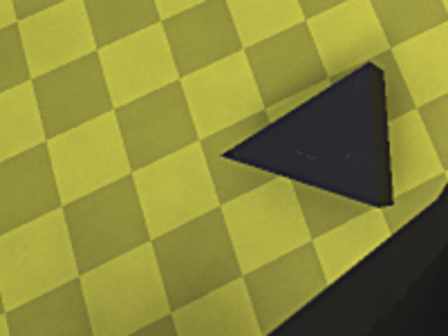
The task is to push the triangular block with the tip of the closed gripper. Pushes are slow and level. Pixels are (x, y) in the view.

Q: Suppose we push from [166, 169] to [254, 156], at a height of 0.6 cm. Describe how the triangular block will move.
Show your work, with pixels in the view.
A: In the view, it goes mostly right.
The center of mass is at [333, 141].
The push's line passes through the center of mass.
Pushing right, through the center of mass, slides it with almost no turn.
Answer: It slides along with almost no turn.
